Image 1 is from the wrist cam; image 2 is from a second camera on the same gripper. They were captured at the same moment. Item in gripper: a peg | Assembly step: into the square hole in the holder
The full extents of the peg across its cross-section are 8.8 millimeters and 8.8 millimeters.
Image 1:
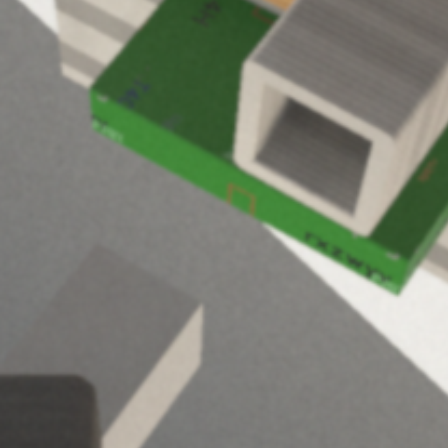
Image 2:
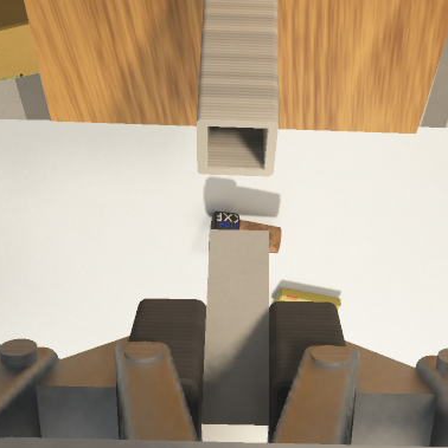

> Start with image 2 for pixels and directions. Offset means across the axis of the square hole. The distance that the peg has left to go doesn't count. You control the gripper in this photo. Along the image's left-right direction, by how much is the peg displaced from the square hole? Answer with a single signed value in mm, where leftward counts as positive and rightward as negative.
-1 mm
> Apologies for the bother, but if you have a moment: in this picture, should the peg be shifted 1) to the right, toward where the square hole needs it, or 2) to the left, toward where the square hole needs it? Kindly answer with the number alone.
2
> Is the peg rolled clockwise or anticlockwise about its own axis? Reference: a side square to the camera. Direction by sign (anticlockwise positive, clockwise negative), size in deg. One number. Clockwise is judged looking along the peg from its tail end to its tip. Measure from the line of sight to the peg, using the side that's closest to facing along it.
0
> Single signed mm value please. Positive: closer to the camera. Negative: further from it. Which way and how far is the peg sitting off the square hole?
-3
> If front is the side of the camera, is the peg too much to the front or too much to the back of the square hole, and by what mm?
Too much to the back, 3 mm.
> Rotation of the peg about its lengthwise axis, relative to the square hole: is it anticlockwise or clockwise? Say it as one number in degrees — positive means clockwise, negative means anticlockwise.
-1
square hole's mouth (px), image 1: (309, 152)
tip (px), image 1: (150, 305)
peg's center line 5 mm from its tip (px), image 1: (111, 356)
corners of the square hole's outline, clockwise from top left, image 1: (262, 83), (372, 142), (353, 216), (252, 160)
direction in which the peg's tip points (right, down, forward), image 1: [0.55, -0.77, 0.32]
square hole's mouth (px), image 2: (236, 149)
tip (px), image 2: (238, 247)
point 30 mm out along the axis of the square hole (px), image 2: (232, 308)
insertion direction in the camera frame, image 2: [0.03, -0.88, 0.47]
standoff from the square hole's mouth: 17 mm
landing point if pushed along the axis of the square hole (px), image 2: (240, 161)
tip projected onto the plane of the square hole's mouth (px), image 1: (275, 141)
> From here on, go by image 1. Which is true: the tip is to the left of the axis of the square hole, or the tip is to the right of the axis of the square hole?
left
